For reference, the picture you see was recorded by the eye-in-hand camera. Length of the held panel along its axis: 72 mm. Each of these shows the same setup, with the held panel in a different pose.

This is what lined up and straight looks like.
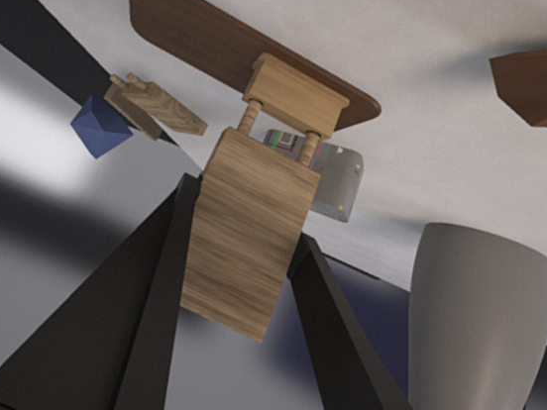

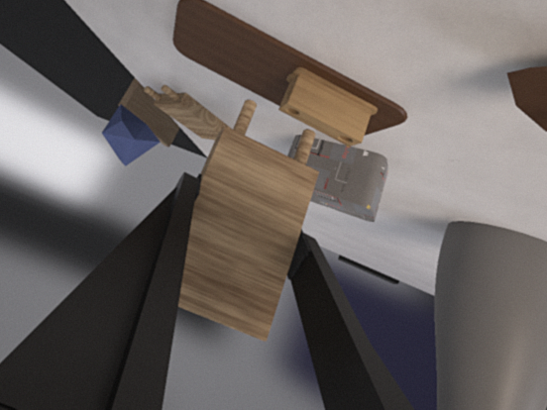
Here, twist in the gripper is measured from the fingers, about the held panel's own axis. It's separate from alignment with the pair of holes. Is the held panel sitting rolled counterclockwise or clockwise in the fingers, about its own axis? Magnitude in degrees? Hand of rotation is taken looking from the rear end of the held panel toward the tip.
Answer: 0 degrees
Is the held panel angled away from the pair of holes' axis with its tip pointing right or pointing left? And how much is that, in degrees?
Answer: Left, 2 degrees
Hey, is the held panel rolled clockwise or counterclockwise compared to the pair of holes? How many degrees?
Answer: Clockwise, 2 degrees
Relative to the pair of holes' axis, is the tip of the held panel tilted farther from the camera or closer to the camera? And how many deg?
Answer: Closer, 1 degree
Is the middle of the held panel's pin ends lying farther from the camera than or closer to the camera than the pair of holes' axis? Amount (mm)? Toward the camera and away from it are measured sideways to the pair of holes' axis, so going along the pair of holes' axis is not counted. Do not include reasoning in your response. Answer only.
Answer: Closer, 15.8 mm

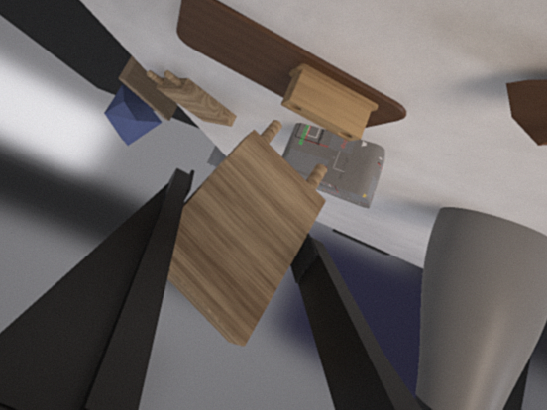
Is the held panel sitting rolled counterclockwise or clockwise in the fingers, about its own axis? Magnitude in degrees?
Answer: Clockwise, 3 degrees
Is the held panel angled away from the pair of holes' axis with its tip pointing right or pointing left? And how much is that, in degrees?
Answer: Right, 10 degrees
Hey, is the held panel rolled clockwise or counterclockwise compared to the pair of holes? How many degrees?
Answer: 0 degrees
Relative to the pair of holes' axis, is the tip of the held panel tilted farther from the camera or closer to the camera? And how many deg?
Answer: Farther, 27 degrees
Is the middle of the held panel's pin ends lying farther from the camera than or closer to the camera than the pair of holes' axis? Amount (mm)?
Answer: Closer, 3.6 mm

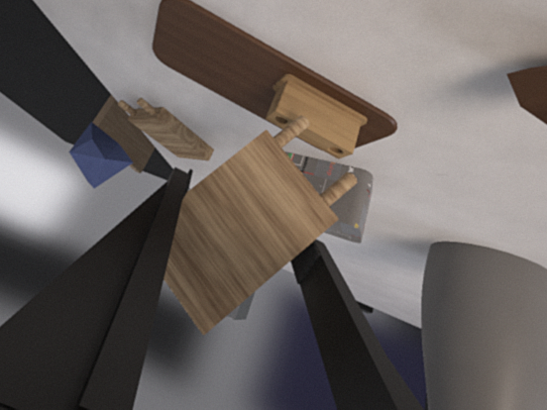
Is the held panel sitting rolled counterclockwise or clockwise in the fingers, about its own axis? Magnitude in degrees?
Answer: Counterclockwise, 11 degrees
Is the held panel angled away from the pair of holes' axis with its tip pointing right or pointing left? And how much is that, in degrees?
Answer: Right, 31 degrees
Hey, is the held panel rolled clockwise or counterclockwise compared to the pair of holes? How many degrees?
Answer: Counterclockwise, 6 degrees
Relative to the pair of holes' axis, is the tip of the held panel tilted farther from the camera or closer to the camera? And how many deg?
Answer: Closer, 7 degrees
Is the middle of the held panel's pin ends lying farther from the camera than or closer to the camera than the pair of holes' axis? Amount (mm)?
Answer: Closer, 9.8 mm

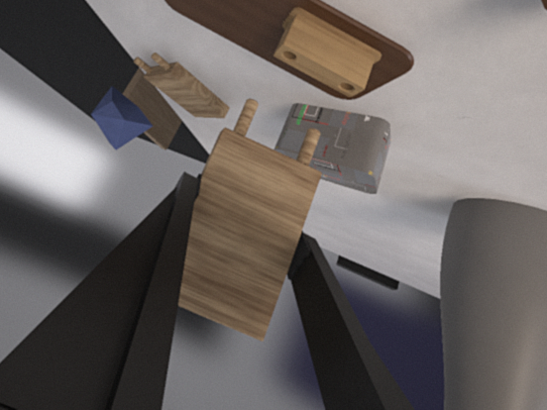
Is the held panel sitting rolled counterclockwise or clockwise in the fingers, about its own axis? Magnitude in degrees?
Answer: Counterclockwise, 3 degrees
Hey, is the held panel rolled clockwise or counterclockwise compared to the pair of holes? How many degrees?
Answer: Counterclockwise, 1 degree
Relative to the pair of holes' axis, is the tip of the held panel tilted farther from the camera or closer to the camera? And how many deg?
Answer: Closer, 6 degrees
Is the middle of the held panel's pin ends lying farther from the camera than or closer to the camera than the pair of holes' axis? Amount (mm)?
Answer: Farther, 1.5 mm

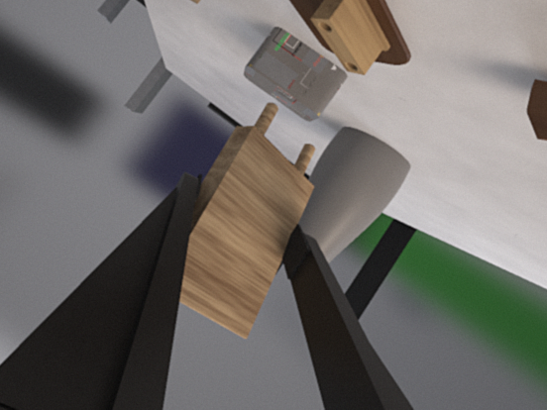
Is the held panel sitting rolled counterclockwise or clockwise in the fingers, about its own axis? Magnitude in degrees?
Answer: Clockwise, 23 degrees
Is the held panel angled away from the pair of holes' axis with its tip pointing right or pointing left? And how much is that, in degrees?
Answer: Left, 7 degrees
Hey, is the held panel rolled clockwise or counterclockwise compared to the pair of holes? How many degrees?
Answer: Counterclockwise, 9 degrees
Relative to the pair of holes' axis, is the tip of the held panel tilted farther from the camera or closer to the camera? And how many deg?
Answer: Farther, 18 degrees
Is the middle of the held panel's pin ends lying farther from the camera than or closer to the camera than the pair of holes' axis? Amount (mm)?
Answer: Closer, 5.4 mm

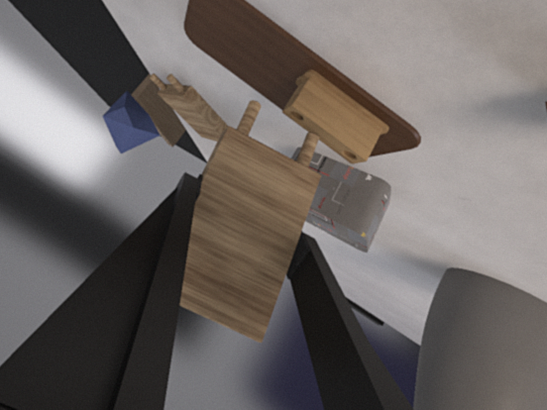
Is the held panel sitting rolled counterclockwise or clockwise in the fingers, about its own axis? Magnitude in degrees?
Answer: Counterclockwise, 1 degree
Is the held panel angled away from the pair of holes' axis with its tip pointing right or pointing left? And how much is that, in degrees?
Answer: Left, 9 degrees
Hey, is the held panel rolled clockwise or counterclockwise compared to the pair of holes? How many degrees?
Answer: Clockwise, 1 degree
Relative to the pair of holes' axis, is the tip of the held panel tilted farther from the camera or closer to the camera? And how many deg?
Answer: Closer, 2 degrees
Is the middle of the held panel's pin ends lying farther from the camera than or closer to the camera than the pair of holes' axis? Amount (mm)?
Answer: Closer, 5.2 mm

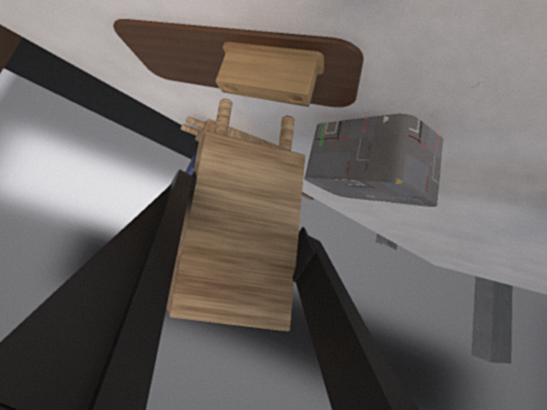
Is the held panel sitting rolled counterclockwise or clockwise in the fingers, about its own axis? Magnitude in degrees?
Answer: Clockwise, 1 degree
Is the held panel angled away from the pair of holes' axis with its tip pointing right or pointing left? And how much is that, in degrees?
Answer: Left, 8 degrees
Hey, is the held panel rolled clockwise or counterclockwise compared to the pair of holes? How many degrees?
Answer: Clockwise, 33 degrees
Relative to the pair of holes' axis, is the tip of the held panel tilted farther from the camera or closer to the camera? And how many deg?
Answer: Closer, 1 degree
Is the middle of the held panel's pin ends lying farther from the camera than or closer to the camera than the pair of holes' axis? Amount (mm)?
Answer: Farther, 2.5 mm
